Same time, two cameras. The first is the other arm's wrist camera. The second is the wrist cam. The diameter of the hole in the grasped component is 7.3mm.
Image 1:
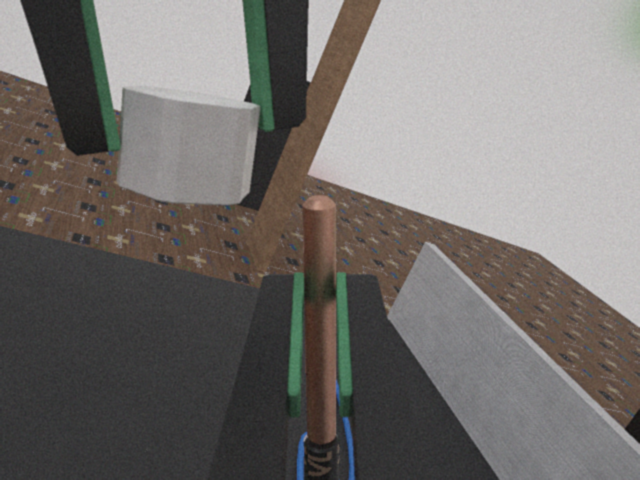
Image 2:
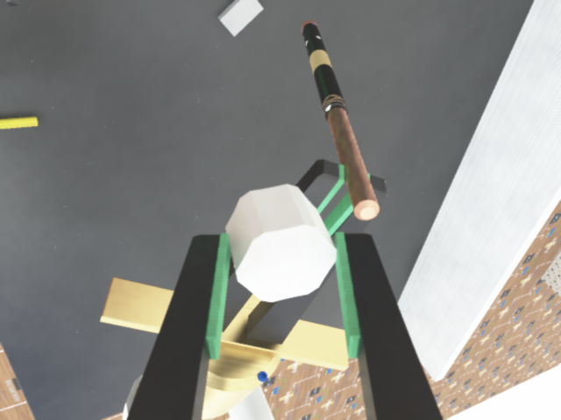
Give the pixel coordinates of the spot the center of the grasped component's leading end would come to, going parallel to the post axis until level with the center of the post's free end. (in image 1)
[187, 211]
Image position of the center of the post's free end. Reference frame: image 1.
[319, 198]
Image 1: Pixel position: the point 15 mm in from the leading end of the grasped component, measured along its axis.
[193, 108]
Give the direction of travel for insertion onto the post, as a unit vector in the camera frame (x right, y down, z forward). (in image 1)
[0.01, 0.94, 0.35]
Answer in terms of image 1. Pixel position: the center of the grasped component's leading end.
[185, 188]
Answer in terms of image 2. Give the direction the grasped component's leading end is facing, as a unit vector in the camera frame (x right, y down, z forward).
[-0.23, -0.59, 0.78]
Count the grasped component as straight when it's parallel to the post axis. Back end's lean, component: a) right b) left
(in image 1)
a
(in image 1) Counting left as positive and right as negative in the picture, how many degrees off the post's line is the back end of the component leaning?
-10°
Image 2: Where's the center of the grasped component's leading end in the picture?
[271, 221]
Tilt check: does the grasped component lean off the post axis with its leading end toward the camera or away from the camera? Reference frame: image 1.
toward
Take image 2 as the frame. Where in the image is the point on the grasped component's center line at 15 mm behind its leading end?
[285, 259]
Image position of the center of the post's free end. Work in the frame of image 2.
[367, 213]
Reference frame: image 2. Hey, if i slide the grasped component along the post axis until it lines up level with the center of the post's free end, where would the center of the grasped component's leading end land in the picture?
[271, 211]
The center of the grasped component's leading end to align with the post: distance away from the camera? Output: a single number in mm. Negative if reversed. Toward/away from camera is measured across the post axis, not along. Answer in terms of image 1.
5.4
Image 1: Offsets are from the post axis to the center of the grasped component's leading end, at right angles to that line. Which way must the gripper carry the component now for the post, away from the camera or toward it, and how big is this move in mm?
Away from the camera, 5.4 mm.
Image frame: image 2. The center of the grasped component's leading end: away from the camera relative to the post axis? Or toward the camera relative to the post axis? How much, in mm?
toward, 6.8 mm
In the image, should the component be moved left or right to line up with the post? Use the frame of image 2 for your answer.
Right
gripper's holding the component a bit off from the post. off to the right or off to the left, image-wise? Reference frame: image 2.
to the left
